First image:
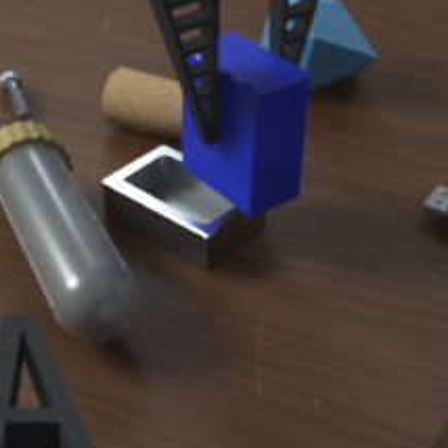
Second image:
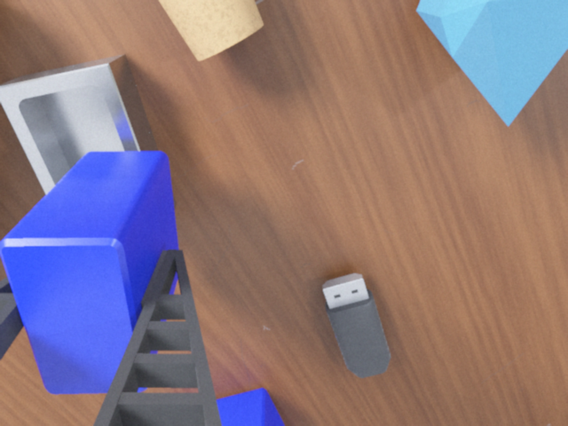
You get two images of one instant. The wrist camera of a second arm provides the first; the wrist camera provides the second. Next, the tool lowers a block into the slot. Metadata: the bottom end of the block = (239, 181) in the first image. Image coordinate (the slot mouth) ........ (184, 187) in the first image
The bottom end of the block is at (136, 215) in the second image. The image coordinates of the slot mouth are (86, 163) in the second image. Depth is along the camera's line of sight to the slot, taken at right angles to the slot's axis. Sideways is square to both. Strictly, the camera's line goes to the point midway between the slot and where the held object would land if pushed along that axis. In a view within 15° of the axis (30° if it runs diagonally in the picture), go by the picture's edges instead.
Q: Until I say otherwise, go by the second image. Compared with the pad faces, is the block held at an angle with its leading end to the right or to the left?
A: left
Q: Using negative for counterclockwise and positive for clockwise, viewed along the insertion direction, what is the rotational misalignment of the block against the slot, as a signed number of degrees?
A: +11.6°
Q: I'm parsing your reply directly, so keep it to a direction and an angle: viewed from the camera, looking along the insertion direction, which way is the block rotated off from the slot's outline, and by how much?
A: clockwise 11.6°
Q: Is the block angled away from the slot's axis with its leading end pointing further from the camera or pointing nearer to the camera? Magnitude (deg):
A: further, 0.9°
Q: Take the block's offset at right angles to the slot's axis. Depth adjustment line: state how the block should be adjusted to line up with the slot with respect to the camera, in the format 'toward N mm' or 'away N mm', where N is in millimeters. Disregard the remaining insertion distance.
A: toward 2.4 mm
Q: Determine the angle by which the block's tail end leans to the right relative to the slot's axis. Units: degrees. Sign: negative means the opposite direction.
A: 0.8
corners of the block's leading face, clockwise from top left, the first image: (182, 167), (228, 149), (298, 197), (251, 218)
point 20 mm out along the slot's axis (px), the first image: (183, 136)
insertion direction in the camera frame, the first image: [0.04, 0.78, 0.62]
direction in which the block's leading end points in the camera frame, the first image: [0.02, 0.79, 0.61]
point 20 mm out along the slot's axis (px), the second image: (56, 195)
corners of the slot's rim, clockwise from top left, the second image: (14, 100), (98, 83), (149, 217), (76, 231)
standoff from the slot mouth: 4.5 mm
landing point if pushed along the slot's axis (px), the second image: (140, 207)
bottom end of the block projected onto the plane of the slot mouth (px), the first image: (239, 192)
